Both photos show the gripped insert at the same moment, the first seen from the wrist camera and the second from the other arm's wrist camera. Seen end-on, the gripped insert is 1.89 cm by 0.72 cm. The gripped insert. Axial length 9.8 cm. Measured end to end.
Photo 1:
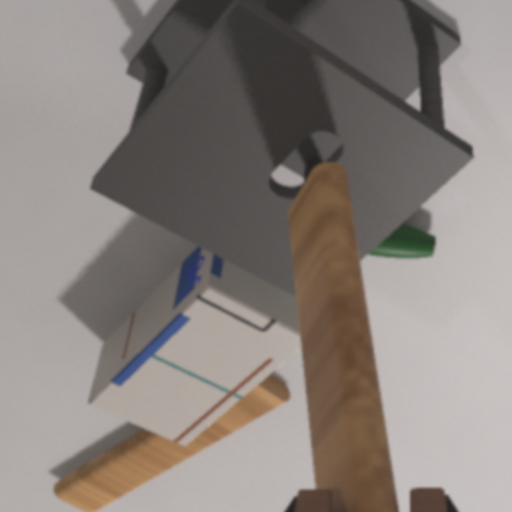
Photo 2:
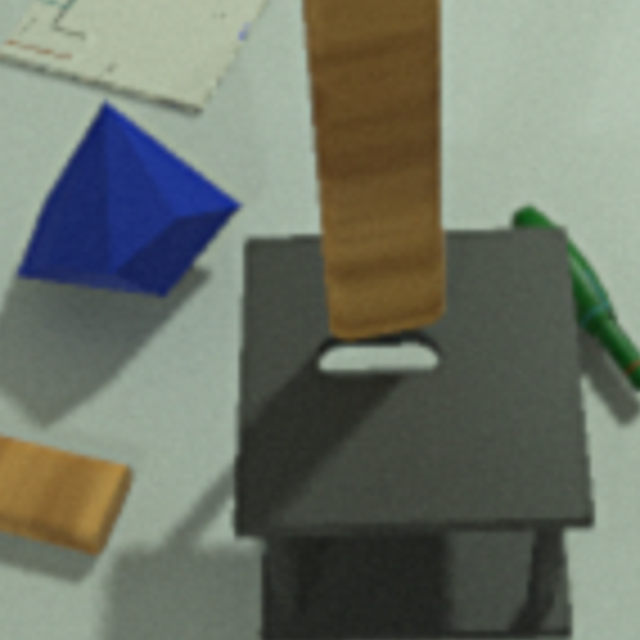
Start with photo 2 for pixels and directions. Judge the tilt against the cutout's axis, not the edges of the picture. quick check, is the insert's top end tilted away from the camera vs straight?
yes
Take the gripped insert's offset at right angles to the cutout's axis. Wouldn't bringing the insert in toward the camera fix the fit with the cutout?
Yes
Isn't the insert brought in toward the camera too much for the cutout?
No
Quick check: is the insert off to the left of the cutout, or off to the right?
It's off to the right.
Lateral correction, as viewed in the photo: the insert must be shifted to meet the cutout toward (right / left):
Left
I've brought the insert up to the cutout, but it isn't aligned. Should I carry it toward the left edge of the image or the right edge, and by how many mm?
The left edge, 1.6 mm
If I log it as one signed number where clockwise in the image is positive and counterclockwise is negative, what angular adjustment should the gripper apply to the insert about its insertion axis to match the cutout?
12.7°
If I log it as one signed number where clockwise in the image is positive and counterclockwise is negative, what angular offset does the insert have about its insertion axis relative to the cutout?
-12.7°
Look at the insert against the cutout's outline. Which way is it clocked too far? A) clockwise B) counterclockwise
B
